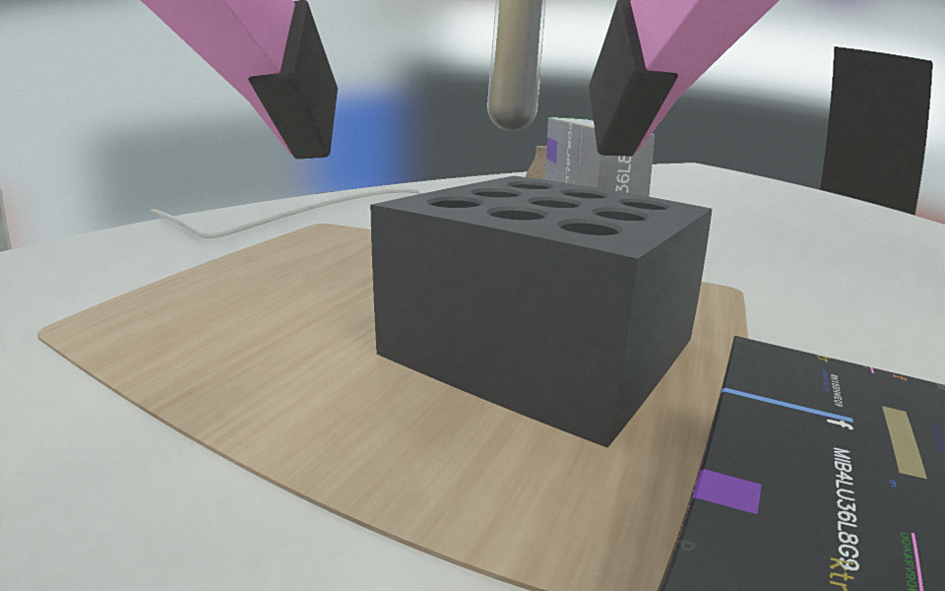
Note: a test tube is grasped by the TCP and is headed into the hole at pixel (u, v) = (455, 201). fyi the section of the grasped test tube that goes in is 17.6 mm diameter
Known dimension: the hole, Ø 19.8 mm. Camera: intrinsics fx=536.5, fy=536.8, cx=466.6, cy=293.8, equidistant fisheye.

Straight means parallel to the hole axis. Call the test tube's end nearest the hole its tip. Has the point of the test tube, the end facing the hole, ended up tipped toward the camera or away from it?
Toward the camera
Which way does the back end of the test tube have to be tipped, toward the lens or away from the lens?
Toward the lens
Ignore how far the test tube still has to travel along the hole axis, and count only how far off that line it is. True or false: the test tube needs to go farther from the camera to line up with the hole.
True
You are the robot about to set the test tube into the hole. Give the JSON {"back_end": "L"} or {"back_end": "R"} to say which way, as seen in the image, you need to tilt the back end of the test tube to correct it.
{"back_end": "L"}
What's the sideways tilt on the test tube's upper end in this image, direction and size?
Right, 3°
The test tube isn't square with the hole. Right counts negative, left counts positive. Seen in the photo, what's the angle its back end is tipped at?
-3°
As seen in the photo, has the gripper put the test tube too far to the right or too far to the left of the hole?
It has put it too far to the right.
